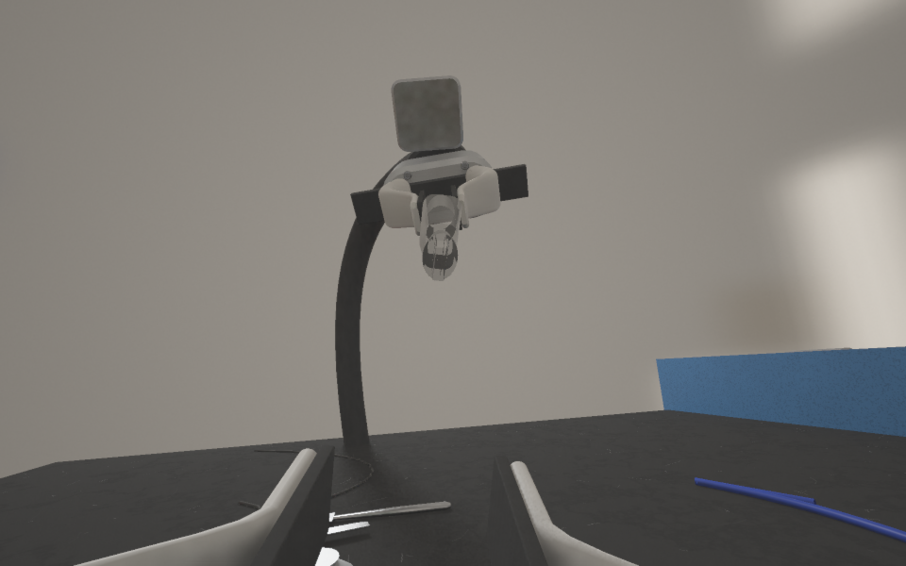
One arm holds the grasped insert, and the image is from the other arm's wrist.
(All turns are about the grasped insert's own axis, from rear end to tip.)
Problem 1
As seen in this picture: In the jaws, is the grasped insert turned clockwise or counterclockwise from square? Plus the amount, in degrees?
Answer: Clockwise, 16°

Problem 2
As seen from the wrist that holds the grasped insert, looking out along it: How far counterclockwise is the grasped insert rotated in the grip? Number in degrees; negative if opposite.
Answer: 16

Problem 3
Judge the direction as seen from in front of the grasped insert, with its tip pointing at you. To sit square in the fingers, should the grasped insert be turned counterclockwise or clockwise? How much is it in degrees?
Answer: Counterclockwise, 16°

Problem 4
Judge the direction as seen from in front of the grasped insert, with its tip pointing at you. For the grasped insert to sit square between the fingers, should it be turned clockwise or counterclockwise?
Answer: Counterclockwise
